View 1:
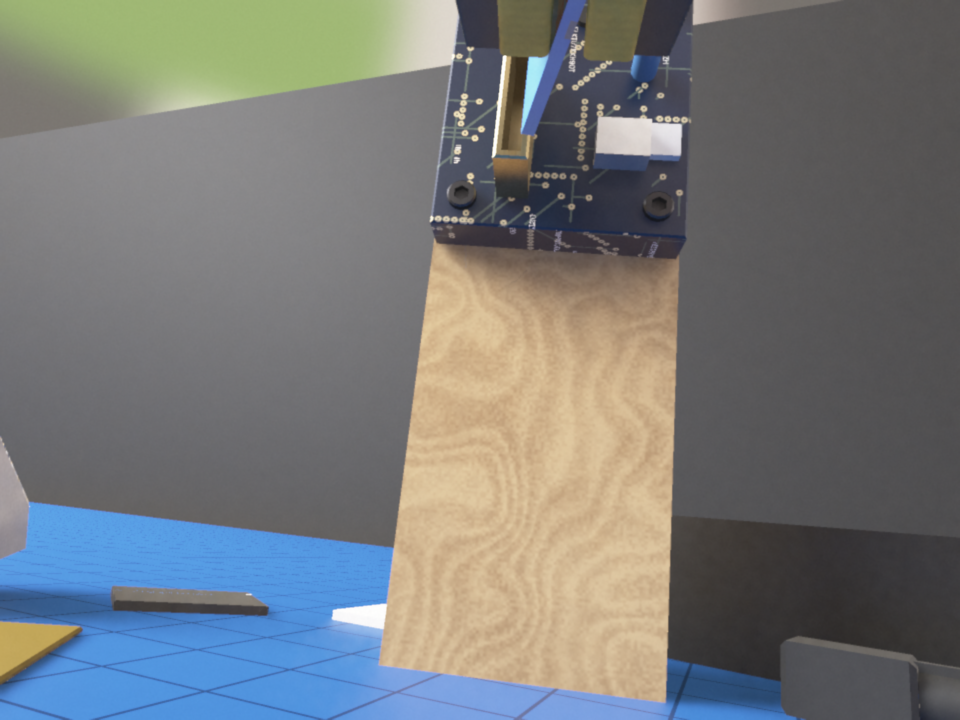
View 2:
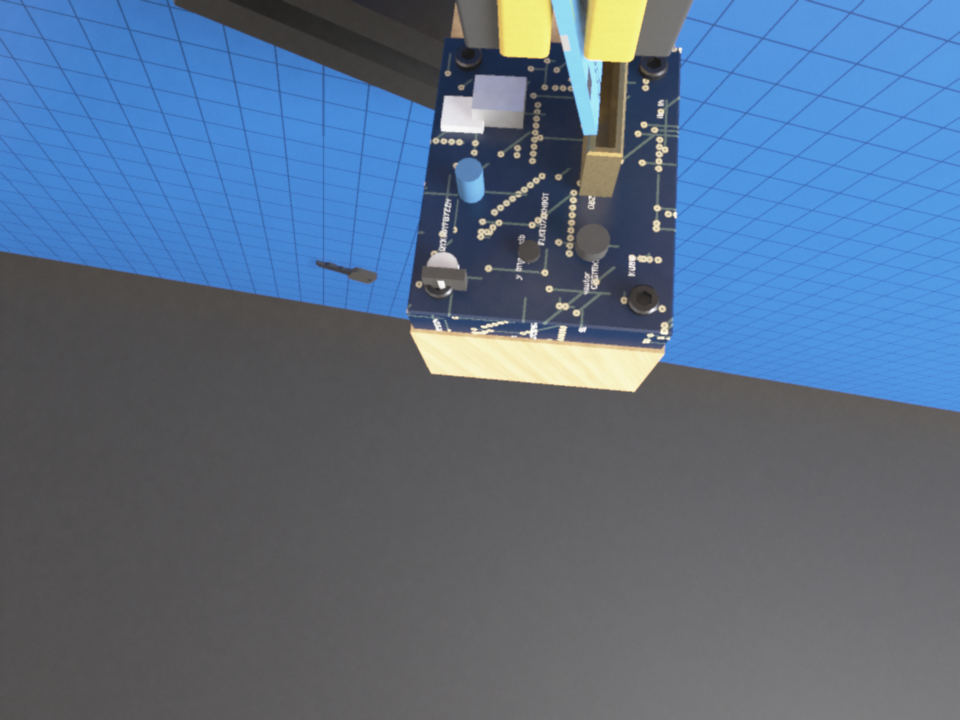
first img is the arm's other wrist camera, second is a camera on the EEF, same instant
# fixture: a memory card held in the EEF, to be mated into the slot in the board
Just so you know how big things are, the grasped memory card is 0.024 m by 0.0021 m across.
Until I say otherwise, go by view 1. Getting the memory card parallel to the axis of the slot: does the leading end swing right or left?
Right
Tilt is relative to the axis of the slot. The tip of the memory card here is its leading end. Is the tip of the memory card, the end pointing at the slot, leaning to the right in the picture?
No
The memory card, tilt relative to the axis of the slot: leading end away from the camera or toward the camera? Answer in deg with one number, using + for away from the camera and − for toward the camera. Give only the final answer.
-2
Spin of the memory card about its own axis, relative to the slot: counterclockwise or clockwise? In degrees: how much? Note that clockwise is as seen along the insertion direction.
0°
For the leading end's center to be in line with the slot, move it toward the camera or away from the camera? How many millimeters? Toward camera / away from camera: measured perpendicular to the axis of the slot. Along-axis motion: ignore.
Away, 0.3 mm
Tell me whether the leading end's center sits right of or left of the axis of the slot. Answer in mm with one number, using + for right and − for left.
2.7
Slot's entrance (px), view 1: [517, 85]
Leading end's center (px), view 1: [533, 74]
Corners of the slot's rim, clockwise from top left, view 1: [514, 23], [533, 24], [520, 150], [501, 149]
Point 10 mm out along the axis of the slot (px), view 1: [516, 44]
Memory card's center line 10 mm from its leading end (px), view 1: [548, 29]
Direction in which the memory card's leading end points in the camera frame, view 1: [-0.15, 0.29, 0.95]
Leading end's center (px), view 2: [595, 69]
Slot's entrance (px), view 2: [609, 82]
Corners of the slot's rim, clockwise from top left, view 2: [603, 20], [622, 21], [615, 148], [595, 147]
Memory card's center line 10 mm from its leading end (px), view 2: [588, 28]
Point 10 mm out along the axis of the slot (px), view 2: [618, 40]
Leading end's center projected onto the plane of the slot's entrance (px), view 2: [593, 81]
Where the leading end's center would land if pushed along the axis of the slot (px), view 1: [533, 86]
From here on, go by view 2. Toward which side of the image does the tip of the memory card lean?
Right
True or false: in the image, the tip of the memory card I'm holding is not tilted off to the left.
True
